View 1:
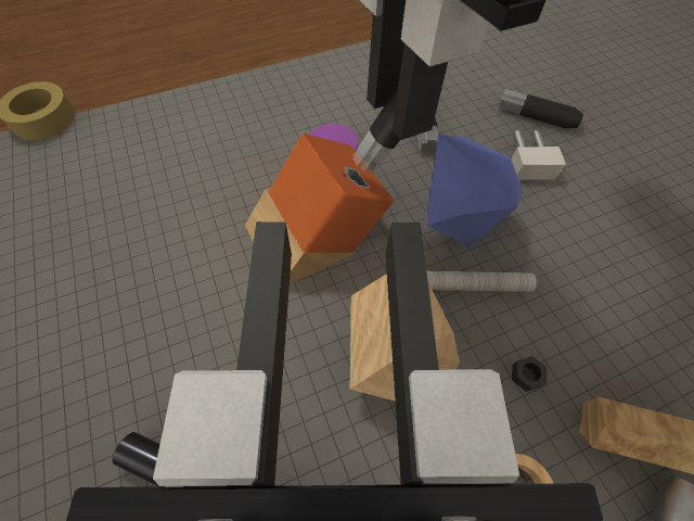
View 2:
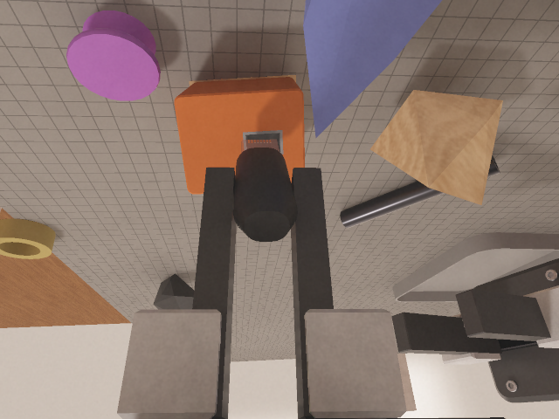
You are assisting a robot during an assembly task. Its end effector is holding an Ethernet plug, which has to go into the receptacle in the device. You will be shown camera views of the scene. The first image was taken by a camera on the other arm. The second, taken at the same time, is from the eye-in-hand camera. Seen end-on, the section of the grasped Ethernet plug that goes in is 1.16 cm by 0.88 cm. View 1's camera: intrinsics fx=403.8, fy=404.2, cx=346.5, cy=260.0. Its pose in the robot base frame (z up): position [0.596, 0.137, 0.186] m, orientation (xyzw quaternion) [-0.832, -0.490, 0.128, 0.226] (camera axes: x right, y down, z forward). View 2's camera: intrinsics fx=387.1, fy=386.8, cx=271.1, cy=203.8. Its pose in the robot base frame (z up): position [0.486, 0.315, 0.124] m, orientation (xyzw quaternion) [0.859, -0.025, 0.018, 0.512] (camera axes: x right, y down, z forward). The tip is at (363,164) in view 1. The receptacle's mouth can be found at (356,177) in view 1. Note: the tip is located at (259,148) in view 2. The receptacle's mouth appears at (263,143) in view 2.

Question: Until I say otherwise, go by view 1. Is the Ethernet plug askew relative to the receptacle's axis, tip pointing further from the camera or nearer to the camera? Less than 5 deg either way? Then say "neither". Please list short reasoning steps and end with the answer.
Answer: Tip at (363,164)
20 mm back along its center line: (388,129)
If it were straight, that would be at (388,128)
The difference has a component of 0.7 px nearer to the camera
At about 0.61 px/mm, that's 0.7 / 0.61 = 1.1 mm
Its back end leans asin(1.1 / 20) = 3° that way, so its tip points further from the camera
Answer: neither

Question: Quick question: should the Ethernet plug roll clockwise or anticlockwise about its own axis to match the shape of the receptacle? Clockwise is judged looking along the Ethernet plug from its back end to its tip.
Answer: anticlockwise

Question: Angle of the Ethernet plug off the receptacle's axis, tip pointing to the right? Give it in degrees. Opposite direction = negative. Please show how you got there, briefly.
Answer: Tip at (363,164)
20 mm back along its center line: (388,129)
If it were straight, that would be at (388,128)
The difference has a component of 0.5 px to the left
At about 2.3 px/mm, that's 0.5 / 2.3 = 0.2 mm
Its back end leans asin(0.2 / 20) = 1° that way, so its tip points to the right
Answer: 1

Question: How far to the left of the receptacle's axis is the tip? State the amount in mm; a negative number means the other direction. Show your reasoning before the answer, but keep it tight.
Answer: Tip at (363,164), receptacle at (356,177)
Gap along the axis ≈ 6.7 mm
Pushed straight in, it lands at (355,175)
Its miss has a component of 2.2 px to the left
Scale that way ≈ 2.12 px/mm
Offset = 2.2 / 2.12 = 1.0 mm
Answer: 1.0

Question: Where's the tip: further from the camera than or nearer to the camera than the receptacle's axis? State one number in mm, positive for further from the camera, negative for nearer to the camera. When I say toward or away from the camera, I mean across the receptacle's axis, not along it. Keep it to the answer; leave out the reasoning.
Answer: 0.9

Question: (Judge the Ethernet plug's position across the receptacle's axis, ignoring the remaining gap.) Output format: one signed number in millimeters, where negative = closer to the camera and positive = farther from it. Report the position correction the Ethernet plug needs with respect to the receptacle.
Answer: -0.9
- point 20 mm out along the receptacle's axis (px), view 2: (263,160)
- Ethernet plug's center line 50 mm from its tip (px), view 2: (266,222)
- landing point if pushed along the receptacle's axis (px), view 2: (259,143)
